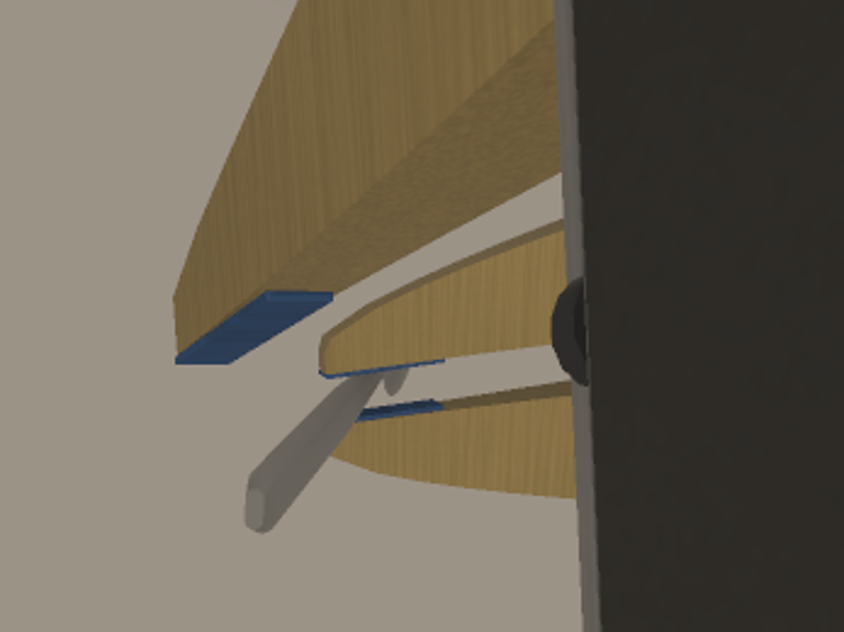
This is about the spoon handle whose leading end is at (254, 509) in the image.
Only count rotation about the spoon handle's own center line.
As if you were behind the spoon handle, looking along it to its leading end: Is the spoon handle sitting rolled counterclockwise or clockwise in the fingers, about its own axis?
counterclockwise
